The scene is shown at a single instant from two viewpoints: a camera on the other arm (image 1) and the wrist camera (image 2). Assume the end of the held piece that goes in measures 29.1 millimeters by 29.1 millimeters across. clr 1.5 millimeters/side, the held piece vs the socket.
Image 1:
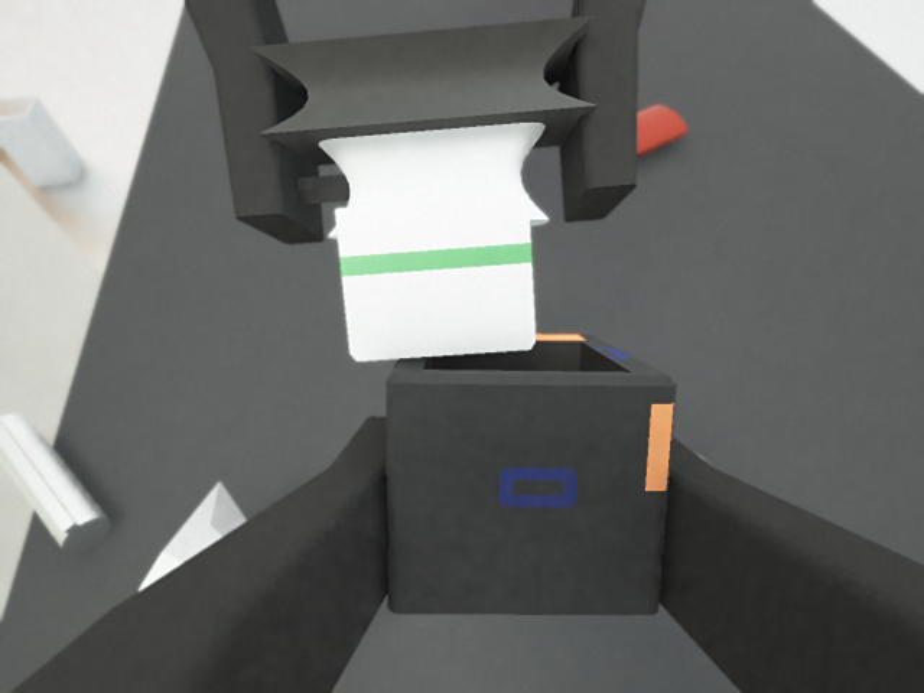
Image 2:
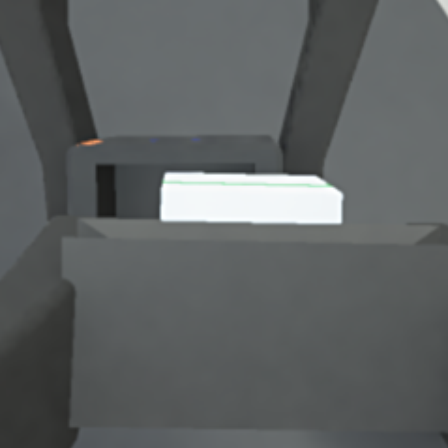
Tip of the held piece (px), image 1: (448, 343)
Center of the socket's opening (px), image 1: (515, 353)
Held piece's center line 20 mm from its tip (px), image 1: (439, 233)
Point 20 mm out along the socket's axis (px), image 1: (519, 242)
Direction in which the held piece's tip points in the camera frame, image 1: [0.07, 0.99, 0.14]
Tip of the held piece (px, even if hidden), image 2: (238, 246)
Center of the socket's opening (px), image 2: (176, 242)
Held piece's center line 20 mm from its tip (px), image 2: (247, 274)
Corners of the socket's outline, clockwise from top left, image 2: (95, 164), (255, 162), (256, 322), (99, 320)
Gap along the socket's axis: 1.5 mm
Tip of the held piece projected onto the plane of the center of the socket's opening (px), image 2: (238, 245)
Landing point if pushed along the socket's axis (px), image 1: (447, 352)
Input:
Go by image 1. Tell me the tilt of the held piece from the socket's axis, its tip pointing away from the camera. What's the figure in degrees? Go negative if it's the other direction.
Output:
-1
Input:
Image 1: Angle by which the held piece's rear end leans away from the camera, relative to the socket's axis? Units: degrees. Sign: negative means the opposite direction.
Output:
1
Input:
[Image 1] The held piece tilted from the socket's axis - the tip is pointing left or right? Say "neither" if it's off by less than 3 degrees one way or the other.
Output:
Right
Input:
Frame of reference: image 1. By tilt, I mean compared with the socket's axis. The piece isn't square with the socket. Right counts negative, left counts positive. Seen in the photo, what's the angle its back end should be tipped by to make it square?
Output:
-5°
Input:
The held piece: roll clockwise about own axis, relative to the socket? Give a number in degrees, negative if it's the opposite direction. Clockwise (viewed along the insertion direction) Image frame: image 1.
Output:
2
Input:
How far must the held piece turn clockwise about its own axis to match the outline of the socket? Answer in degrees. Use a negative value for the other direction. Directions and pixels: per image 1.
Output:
-2
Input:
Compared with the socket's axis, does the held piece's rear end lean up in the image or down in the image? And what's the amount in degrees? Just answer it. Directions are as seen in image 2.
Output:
1 degree down
